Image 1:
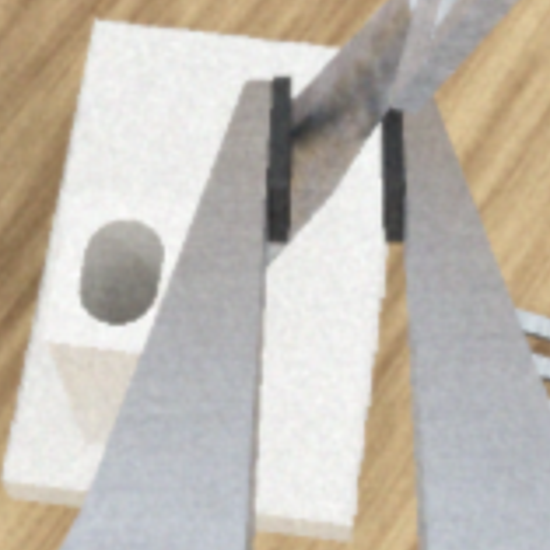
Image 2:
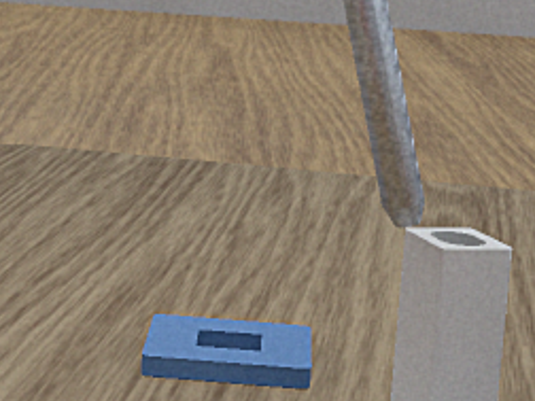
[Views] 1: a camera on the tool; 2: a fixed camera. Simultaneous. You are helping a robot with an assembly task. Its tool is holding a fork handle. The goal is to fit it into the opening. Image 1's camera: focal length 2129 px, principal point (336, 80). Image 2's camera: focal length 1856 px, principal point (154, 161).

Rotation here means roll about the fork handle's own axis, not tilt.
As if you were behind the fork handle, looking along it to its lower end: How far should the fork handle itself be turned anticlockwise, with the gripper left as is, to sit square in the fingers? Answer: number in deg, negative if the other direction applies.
15
